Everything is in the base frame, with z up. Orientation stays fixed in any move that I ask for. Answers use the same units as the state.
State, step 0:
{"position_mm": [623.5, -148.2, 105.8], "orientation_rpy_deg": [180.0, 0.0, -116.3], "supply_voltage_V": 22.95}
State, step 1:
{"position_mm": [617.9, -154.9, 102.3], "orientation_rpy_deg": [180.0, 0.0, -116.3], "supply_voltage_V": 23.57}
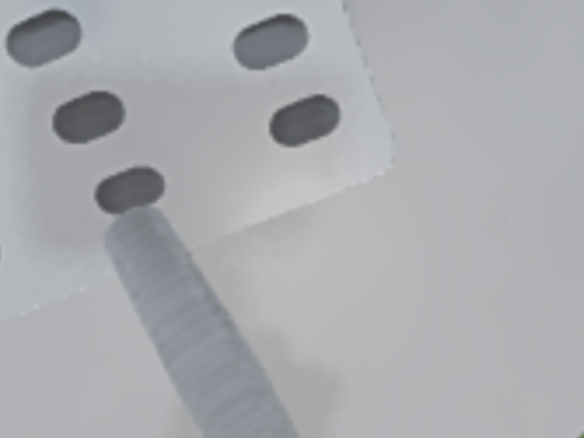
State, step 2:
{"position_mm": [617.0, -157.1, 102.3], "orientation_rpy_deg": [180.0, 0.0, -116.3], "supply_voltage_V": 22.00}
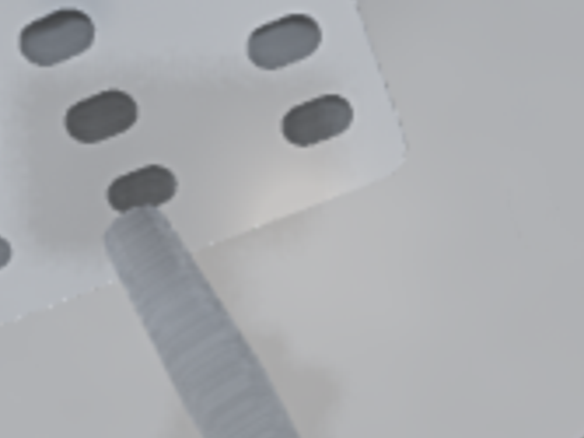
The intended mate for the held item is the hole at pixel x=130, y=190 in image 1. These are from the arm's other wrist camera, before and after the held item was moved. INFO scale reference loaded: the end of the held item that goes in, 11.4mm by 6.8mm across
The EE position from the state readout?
[617.0, -157.1, 102.3]
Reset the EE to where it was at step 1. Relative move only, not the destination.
[0.9, 2.2, 0.0]
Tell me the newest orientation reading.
[180.0, 0.0, -116.3]
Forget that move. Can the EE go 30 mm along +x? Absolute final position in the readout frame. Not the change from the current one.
[647.0, -157.1, 102.3]
